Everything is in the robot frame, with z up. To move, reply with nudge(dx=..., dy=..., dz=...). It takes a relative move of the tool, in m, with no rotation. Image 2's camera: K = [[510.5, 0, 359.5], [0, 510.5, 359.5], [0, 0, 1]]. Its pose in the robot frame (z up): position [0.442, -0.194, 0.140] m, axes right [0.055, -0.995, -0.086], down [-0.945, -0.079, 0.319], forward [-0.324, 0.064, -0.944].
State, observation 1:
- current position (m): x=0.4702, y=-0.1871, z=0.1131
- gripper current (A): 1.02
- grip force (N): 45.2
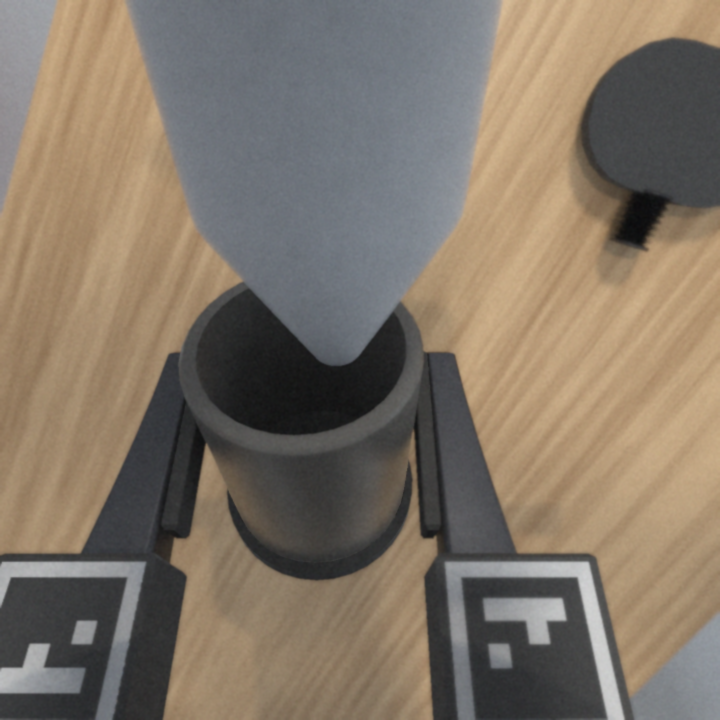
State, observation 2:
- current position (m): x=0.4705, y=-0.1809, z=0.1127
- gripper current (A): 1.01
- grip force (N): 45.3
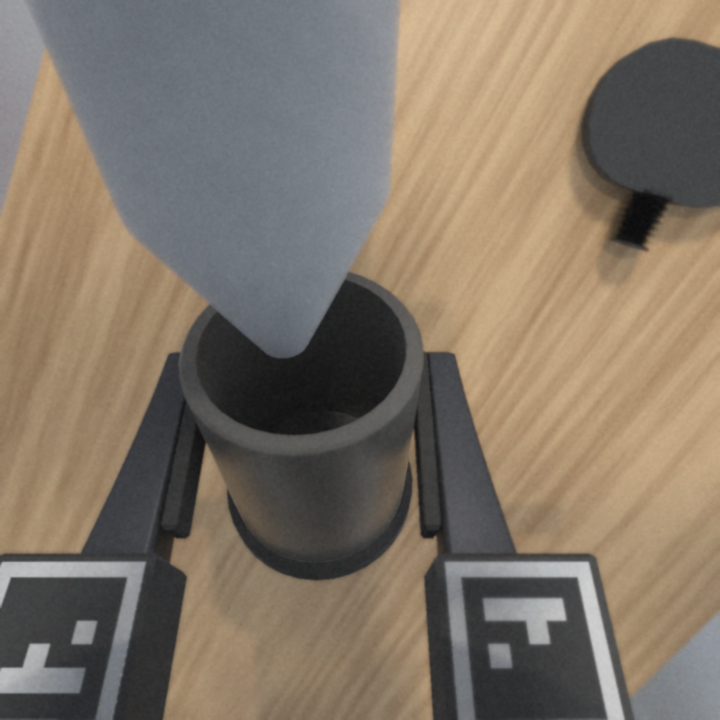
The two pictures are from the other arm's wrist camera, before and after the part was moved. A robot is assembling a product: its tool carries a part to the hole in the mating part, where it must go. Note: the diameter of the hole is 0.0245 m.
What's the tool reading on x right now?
0.4705 m
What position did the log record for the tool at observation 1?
x=0.4702, y=-0.1871, z=0.1131
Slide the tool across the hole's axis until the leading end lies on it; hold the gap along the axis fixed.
nudge(dx=-0.0001, dy=-0.0021, dz=0.0001)
